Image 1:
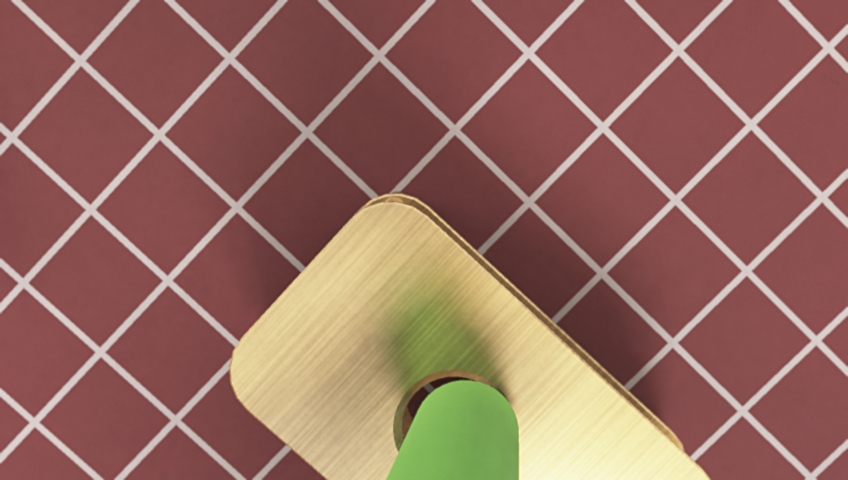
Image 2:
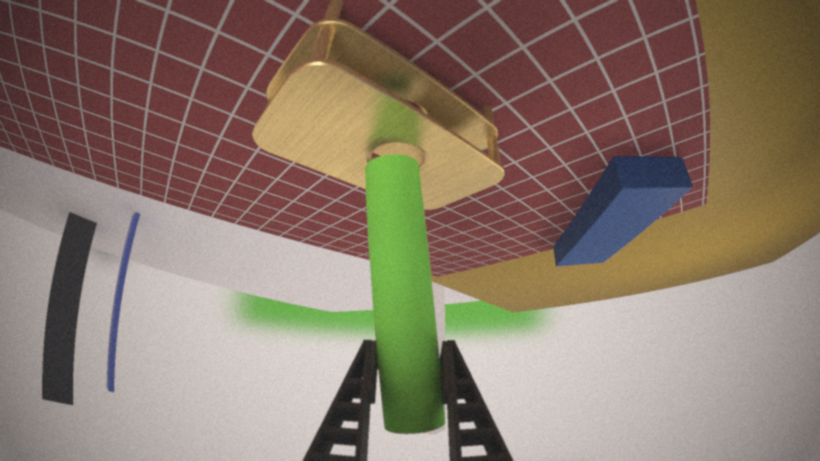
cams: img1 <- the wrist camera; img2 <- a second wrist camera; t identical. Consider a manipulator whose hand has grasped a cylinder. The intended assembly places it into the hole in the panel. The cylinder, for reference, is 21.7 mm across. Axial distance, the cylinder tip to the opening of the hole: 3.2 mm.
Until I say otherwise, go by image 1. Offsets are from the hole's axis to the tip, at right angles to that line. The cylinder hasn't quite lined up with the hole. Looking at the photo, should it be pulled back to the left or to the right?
It should be pulled back to the left.
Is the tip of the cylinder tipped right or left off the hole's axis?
right
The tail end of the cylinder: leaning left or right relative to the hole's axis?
left
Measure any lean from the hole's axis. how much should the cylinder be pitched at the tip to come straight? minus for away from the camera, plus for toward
+5°
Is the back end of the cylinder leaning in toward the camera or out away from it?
toward
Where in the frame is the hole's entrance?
[454, 429]
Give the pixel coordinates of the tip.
[466, 432]
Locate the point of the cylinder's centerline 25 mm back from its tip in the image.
[457, 470]
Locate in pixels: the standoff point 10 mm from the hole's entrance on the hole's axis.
[455, 446]
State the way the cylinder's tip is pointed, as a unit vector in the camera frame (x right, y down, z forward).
[0.10, -0.06, 0.99]
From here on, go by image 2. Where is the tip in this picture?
[391, 167]
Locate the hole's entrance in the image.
[398, 160]
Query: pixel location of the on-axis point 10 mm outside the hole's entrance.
[397, 182]
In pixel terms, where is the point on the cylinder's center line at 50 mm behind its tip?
[402, 293]
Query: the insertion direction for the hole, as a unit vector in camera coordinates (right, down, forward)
[0.01, -0.93, 0.36]
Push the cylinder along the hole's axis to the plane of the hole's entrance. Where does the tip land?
[392, 161]
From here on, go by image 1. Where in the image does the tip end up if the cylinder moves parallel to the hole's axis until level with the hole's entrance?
[465, 427]
